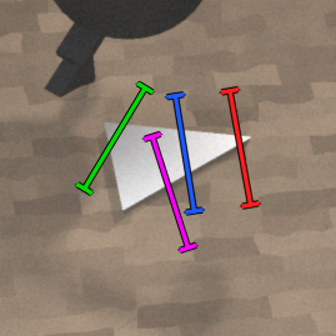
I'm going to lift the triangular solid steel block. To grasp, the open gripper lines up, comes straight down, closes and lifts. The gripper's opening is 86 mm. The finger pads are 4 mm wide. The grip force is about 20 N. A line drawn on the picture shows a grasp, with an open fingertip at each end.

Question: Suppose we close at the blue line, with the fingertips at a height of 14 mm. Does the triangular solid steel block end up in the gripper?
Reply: Yes
